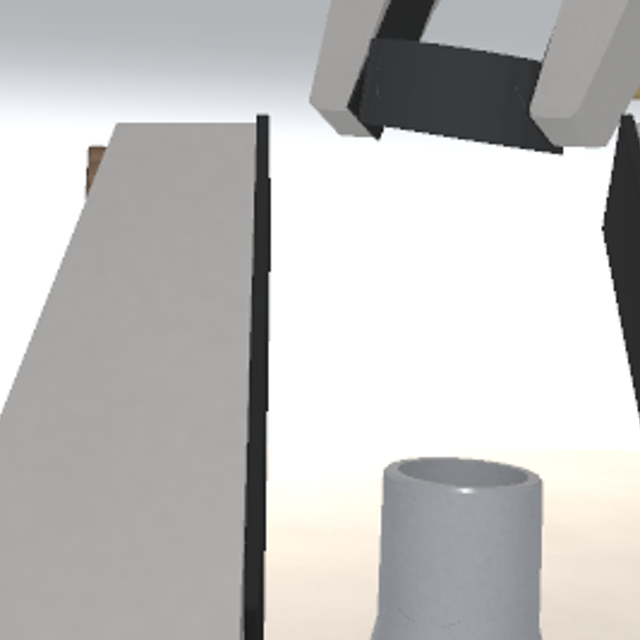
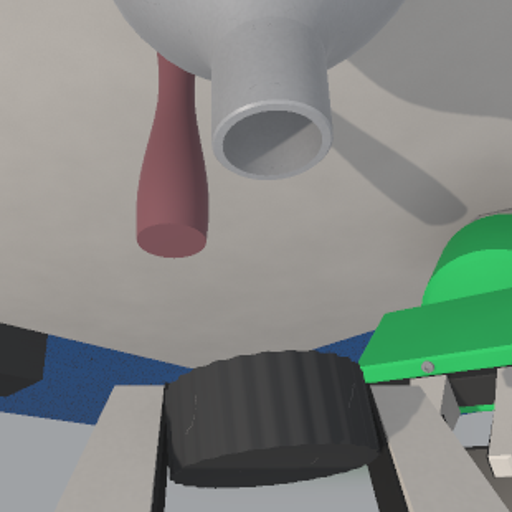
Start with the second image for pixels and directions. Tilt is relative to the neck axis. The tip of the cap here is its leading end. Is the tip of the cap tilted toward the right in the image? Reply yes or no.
no
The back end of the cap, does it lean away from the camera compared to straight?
No
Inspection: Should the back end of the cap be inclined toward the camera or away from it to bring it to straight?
The back end should be inclined 3.0° away from the camera.
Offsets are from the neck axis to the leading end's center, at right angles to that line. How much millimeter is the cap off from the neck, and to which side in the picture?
2.8 mm to the left
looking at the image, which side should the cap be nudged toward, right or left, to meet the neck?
right
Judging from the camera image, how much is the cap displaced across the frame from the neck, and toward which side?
2.8 mm toward the left
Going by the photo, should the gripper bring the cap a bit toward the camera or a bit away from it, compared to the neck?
A bit away from the camera, 1.2 mm.
